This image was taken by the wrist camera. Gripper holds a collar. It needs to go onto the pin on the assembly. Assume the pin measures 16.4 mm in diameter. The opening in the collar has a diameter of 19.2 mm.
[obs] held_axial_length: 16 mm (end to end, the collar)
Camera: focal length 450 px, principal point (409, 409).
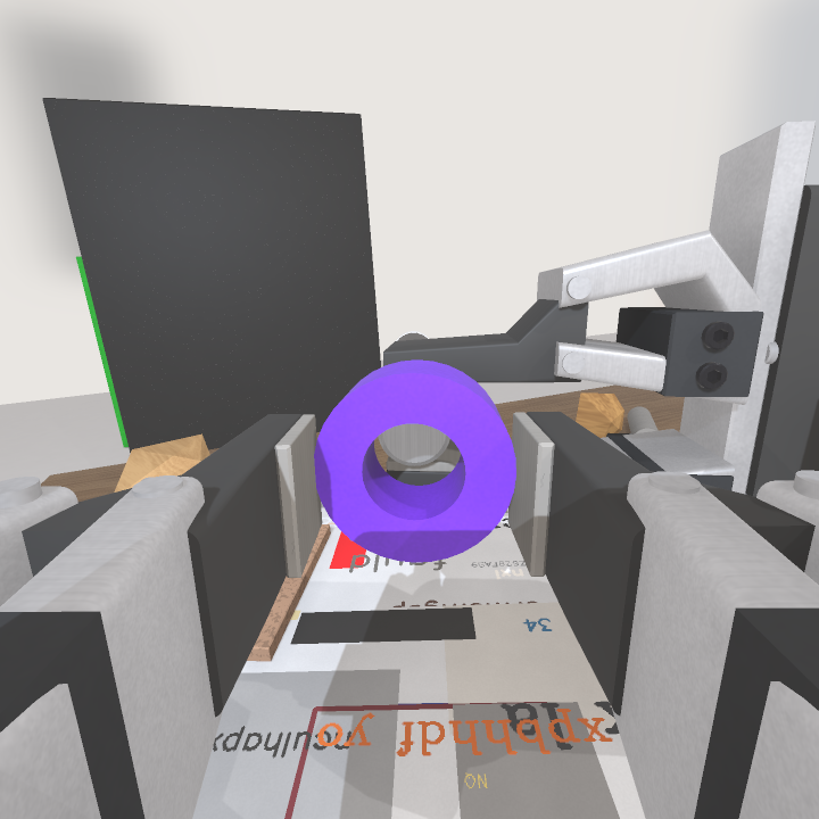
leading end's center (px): (417, 445)
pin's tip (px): (414, 433)
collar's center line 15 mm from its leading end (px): (413, 471)
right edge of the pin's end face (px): (445, 432)
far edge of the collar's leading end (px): (419, 522)
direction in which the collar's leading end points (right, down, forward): [0.07, -0.26, 0.96]
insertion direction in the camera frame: [0.01, -0.25, 0.97]
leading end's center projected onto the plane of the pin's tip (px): (417, 442)
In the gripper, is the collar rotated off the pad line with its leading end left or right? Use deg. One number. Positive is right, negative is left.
4
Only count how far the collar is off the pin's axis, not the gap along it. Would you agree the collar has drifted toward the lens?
No
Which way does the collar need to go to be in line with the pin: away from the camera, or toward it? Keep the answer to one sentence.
It needs to go toward the camera.
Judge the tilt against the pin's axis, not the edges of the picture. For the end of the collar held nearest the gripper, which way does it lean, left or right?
left
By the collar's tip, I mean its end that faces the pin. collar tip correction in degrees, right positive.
-4
